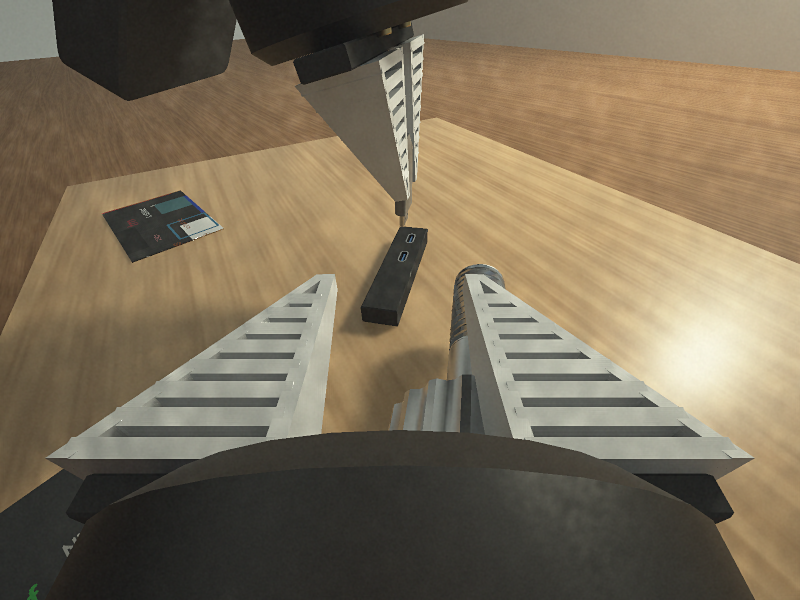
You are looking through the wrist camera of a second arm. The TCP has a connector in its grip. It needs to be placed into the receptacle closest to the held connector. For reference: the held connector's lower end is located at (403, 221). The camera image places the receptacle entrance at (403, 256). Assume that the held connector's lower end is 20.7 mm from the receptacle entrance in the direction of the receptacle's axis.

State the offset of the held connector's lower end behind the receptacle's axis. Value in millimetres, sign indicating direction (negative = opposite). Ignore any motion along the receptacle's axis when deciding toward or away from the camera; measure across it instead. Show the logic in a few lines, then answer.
Tip at (403, 221), receptacle at (403, 256)
Gap along the axis ≈ 20.7 mm
Pushed straight in, it lands at (404, 257)
Its miss has a component of 1.7 px toward the viewer
Scale that way ≈ 1.08 px/mm
Offset = 1.7 / 1.08 = 1.6 mm
Answer: -1.6
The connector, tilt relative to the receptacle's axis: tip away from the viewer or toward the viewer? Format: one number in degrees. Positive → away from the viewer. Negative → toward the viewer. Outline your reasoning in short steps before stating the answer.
Tip at (403, 221)
10 mm back along its center line: (403, 203)
If it were straight, that would be at (403, 202)
The difference has a component of 1.1 px toward the viewer
At about 0.96 px/mm, that's 1.1 / 0.96 = 1.1 mm
Its back end leans asin(1.1 / 10) = 6° that way, so its tip points away from the viewer
Answer: 6
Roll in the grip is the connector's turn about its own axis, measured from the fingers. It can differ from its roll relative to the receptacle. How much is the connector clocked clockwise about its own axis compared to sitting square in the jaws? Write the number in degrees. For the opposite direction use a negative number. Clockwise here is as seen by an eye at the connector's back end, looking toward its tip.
5
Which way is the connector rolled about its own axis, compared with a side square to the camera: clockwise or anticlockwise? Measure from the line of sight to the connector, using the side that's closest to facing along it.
Clockwise
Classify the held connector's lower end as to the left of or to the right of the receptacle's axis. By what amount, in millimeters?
Right, 0.8 mm
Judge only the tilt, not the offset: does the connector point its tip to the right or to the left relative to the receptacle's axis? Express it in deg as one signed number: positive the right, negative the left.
-1
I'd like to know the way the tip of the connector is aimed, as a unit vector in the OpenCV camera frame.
[0.01, 0.69, 0.73]
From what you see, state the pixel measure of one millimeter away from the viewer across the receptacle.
1.1
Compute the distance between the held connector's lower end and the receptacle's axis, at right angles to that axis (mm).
1.8 mm
